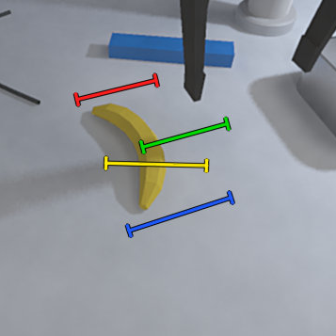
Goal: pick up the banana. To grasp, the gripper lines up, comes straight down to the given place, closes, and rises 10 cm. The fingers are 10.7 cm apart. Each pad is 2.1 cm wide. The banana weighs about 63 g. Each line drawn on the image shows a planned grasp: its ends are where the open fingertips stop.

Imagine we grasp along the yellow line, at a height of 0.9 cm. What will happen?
It's held firmly, and lifts cleanly.
